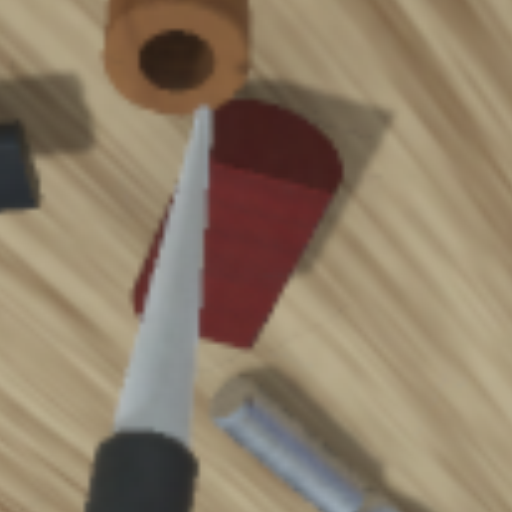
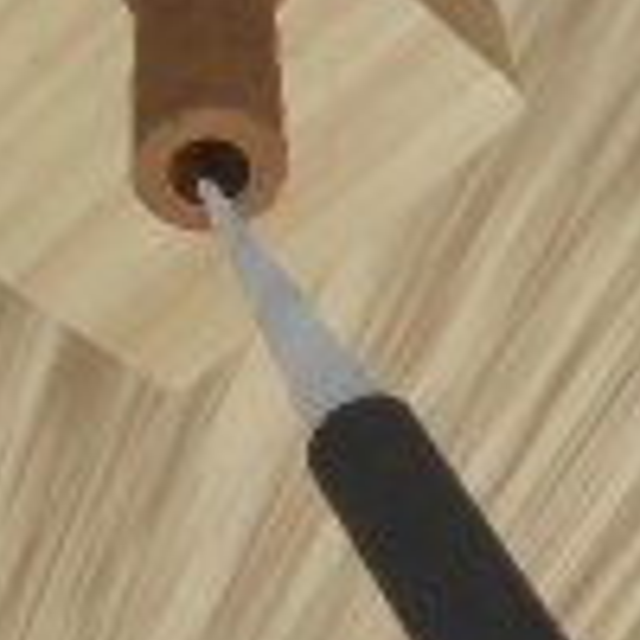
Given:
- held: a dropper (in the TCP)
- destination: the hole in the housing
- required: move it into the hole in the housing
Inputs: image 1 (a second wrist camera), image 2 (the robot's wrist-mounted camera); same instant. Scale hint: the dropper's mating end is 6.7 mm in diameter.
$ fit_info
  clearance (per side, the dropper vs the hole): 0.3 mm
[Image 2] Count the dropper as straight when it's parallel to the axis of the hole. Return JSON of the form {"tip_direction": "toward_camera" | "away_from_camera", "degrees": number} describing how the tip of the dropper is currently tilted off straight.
{"tip_direction": "away_from_camera", "degrees": 3}
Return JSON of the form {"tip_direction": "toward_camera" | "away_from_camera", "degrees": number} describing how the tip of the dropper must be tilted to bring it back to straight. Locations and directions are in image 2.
{"tip_direction": "toward_camera", "degrees": 3}
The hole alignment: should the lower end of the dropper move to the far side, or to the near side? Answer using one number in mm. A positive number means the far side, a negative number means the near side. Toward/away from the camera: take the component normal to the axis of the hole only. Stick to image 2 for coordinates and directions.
2.9
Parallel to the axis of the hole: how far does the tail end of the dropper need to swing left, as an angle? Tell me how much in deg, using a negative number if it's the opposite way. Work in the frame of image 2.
17
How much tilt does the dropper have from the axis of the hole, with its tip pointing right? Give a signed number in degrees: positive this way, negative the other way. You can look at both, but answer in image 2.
-17
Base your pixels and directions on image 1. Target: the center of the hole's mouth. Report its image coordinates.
[176, 61]
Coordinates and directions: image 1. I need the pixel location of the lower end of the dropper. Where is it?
[204, 111]
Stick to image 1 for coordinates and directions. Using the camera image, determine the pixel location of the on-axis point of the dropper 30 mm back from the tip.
[155, 409]
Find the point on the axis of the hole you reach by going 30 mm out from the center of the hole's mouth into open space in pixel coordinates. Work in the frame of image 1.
[168, 289]
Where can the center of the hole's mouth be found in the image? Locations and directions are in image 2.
[209, 172]
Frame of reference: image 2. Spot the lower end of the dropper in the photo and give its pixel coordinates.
[206, 186]
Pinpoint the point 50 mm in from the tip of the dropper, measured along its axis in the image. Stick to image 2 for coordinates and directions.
[457, 592]
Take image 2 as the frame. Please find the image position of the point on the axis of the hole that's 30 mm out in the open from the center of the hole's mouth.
[219, 411]
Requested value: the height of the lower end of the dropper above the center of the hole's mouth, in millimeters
5.9 mm
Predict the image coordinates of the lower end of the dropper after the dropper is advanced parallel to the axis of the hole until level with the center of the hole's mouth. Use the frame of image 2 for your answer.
[204, 144]
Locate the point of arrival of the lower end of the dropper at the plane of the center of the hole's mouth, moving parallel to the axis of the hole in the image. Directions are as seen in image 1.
[205, 72]
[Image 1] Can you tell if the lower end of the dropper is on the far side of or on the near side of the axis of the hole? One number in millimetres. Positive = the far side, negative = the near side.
1.2
